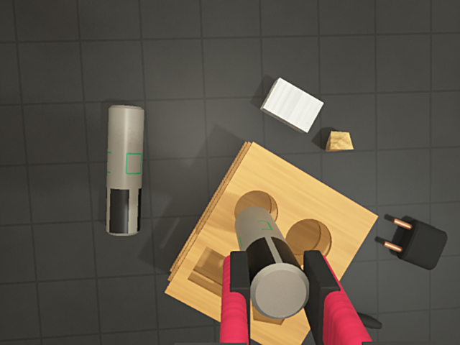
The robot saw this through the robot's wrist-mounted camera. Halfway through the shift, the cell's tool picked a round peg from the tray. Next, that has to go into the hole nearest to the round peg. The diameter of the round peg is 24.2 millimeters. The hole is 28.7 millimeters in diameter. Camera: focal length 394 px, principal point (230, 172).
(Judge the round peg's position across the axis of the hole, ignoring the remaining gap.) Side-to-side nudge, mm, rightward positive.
3.2 mm
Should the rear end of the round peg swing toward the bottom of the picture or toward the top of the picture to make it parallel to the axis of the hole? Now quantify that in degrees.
up, 6 degrees
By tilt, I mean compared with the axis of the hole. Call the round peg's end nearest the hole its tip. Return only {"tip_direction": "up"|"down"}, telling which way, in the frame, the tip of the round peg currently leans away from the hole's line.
{"tip_direction": "up"}
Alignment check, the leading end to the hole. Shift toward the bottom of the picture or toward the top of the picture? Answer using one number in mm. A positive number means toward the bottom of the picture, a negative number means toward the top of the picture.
-5.2
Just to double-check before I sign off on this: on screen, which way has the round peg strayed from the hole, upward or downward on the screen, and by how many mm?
Downward, 5.2 mm
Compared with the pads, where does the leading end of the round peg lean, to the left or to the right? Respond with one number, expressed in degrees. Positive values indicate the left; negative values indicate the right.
4
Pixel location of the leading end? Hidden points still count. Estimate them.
(253, 224)
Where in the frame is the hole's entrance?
(256, 212)
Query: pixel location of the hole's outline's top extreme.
(256, 190)
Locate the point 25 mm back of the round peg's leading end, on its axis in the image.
(259, 238)
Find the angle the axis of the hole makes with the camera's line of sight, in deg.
13 degrees
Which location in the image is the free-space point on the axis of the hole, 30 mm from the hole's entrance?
(263, 221)
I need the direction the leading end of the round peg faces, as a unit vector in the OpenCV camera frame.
[-0.06, -0.18, 0.98]
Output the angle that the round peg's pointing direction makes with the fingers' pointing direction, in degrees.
4 degrees
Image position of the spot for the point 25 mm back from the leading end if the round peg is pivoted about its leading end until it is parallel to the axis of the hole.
(259, 233)
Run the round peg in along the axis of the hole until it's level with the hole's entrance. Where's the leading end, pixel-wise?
(251, 220)
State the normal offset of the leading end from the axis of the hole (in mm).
6.1 mm
